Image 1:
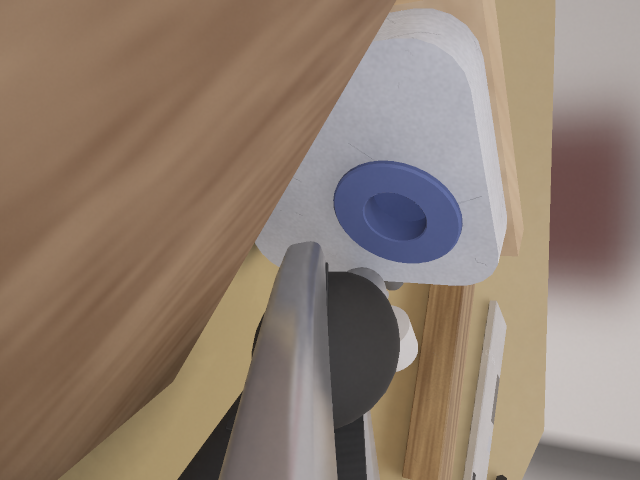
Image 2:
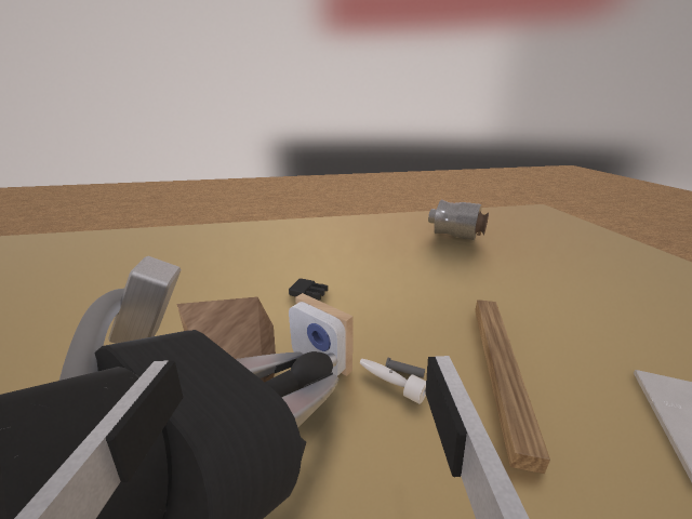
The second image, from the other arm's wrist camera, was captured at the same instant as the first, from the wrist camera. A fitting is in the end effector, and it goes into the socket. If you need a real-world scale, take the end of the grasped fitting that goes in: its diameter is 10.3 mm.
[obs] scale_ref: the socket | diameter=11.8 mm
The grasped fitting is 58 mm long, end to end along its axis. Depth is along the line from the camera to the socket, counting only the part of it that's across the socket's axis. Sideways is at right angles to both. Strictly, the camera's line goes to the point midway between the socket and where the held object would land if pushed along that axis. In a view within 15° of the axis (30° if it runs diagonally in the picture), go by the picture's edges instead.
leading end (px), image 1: (366, 284)
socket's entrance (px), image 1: (394, 218)
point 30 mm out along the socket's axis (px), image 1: (338, 349)
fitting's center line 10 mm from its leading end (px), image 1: (348, 312)
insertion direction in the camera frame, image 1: [0.37, -0.68, 0.63]
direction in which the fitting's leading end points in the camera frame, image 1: [0.41, -0.49, 0.77]
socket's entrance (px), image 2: (317, 337)
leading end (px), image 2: (334, 358)
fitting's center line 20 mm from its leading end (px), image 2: (312, 370)
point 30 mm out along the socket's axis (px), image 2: (289, 359)
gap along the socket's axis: 0.0011 m
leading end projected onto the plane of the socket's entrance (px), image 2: (335, 357)
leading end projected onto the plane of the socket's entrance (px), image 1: (368, 280)

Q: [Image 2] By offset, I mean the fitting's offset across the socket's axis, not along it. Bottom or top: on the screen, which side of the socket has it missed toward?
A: bottom

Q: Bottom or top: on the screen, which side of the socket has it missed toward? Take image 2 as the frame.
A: bottom

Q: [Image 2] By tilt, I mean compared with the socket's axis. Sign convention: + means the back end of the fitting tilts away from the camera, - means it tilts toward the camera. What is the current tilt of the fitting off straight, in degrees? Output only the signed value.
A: +7.5

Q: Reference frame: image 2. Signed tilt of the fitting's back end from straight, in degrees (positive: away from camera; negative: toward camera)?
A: +7.5°

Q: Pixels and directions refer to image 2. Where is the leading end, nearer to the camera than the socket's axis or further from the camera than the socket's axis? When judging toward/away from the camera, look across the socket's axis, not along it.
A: nearer

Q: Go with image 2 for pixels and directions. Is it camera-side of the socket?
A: Yes.

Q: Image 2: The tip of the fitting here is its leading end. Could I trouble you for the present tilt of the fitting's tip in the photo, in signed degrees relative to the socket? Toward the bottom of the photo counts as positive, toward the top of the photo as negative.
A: +11.4°
